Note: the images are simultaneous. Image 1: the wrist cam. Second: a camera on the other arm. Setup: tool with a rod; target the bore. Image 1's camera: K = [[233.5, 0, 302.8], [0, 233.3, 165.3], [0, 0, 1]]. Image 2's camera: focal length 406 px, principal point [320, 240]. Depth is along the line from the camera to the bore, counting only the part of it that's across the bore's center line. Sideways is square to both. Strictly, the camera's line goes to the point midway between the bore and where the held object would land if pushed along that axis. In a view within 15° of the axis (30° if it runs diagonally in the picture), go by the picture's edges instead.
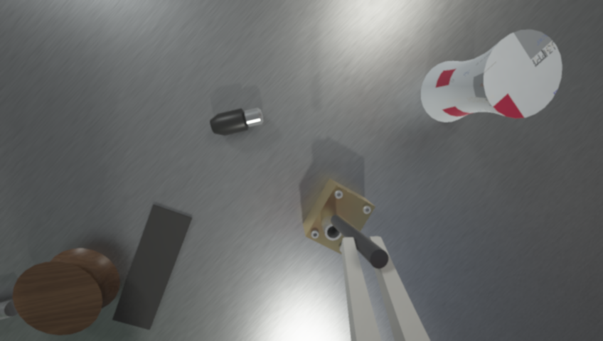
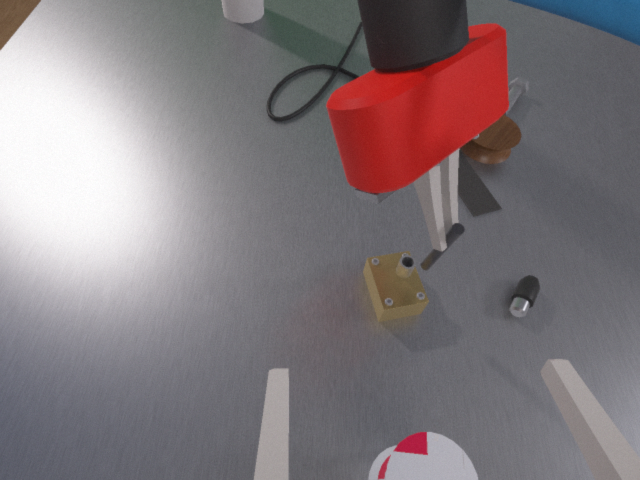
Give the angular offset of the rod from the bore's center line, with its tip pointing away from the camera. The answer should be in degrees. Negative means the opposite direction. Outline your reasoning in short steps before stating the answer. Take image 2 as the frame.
Tip at [425, 265]
50 mm back along its center line: [451, 236]
If it were straight, that would be at [446, 228]
The difference has a component of 5.6 px towards the camera
At about 1.2 px/mm, that's 5.6 / 1.2 = 4.7 mm
Its rear end leans asin(4.7 / 50) = 5° that way, so its tip points away from the camera
Final answer: 5
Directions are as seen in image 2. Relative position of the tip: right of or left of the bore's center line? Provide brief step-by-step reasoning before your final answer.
Tip at [425, 265], bore at [407, 261]
Gap along the axis ≈ 11.8 mm
Pushed straight in, it lands at [421, 272]
Its miss has a component of 17.3 px right
Scale that way ≈ 1.3 px/mm
Offset = 17.3 / 1.3 = 13.3 mm
Final answer: right
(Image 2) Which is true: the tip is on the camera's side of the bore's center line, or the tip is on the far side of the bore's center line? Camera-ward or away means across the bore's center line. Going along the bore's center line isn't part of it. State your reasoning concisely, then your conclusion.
Image 2: tip at [425, 265], bore at [407, 261]
Image 1: tip at [336, 220], bore at [333, 232]
Let g be the gap along the axis, d the offset away from image 2's camera, and s the offset to the right in image 2
s ≈ 13.2 mm
In image 2 it looks 3.2 mm out along the axis: 0.55 g + 0.83 d - 0.03 s = 3.2
In image 1 it looks 5.2 mm across the axis (right is positive): -0.99 d + 0.13 s = 5.2
Solving: g = 11.8 mm, d = -3.5 mm
Final answer: camera's side
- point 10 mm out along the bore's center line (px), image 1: [336, 238]
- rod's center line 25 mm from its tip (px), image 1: [348, 231]
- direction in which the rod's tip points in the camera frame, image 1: [-0.14, -0.02, 0.99]
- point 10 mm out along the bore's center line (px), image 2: [410, 255]
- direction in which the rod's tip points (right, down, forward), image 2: [-0.09, 0.43, 0.90]
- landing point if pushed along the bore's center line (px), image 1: [332, 214]
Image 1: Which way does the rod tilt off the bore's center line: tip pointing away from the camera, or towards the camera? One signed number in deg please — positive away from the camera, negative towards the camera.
5
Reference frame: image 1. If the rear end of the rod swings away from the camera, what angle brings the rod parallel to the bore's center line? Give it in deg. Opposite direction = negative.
5
